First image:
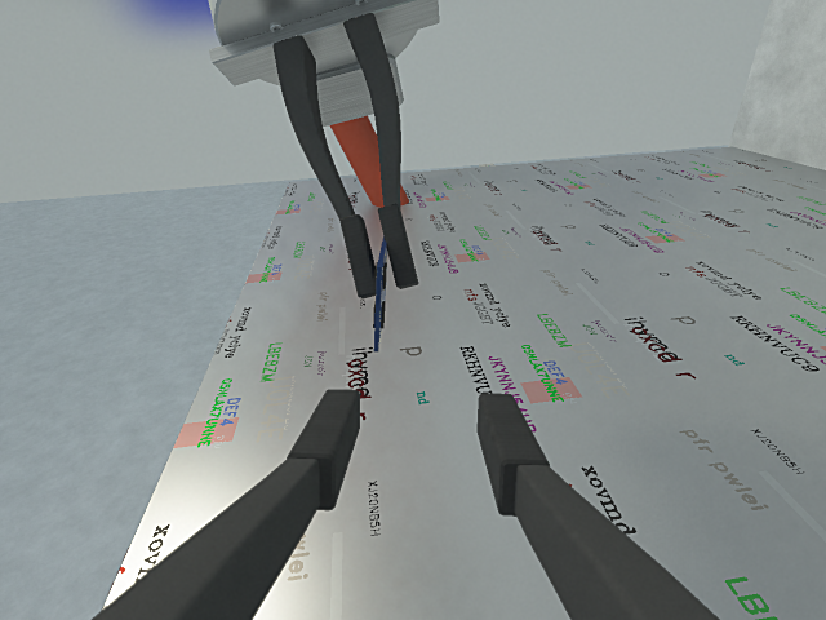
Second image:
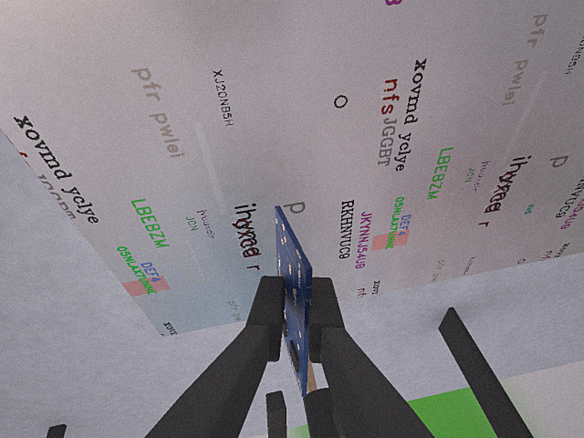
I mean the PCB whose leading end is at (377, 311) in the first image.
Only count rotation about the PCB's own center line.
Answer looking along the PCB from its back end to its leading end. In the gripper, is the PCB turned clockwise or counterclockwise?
Counterclockwise
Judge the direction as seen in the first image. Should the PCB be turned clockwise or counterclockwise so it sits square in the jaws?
Counterclockwise
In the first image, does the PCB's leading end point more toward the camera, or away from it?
Toward
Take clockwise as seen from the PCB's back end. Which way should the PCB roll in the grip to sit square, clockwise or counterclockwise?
Clockwise
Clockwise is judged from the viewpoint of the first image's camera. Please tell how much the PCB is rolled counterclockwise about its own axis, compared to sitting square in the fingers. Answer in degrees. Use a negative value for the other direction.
-19
